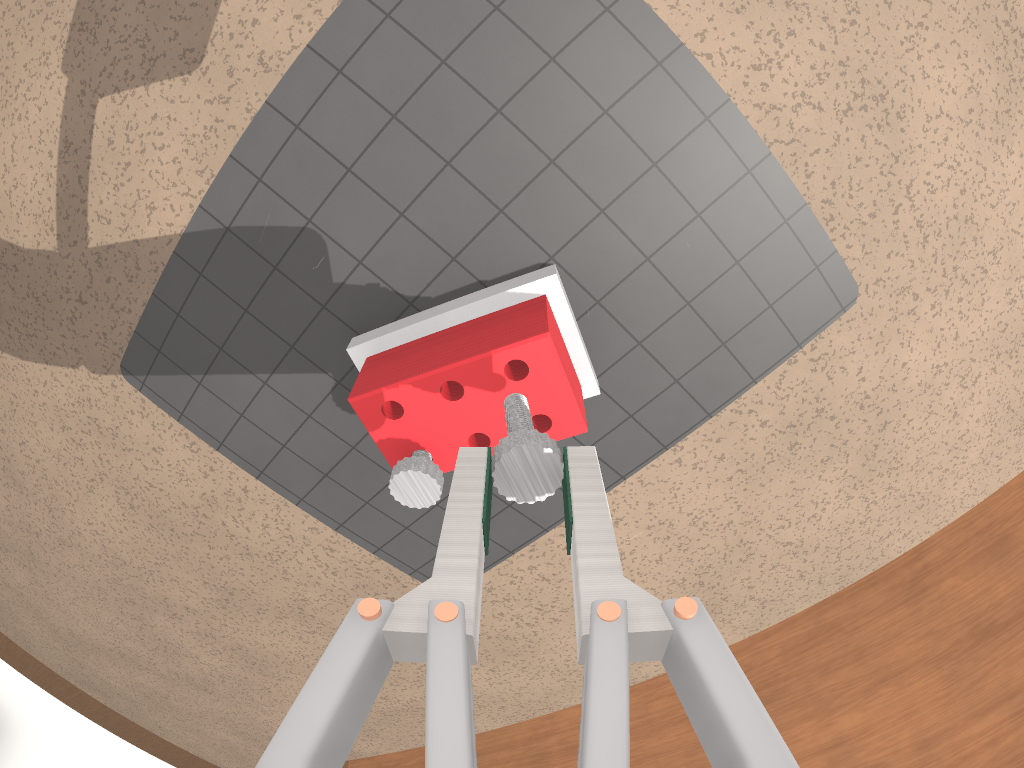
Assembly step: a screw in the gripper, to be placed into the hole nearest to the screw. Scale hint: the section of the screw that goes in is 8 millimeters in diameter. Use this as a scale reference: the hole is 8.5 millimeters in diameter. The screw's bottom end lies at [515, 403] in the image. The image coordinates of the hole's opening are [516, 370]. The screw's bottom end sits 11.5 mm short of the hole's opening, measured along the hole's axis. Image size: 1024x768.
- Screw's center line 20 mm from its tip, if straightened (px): [514, 442]
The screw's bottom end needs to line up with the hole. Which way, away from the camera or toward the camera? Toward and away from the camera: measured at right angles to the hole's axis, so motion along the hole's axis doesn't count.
Toward
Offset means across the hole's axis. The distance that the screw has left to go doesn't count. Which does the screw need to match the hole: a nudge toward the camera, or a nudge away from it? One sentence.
It needs a nudge toward the camera.
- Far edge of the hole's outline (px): [516, 381]
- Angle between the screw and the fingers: 9 deg
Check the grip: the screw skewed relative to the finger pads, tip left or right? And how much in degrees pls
6 deg left
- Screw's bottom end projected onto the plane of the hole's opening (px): [516, 383]
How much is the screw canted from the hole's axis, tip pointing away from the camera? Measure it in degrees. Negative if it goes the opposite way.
7
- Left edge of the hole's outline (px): [503, 370]
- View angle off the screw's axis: 28 deg
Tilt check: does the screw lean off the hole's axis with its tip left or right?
Left
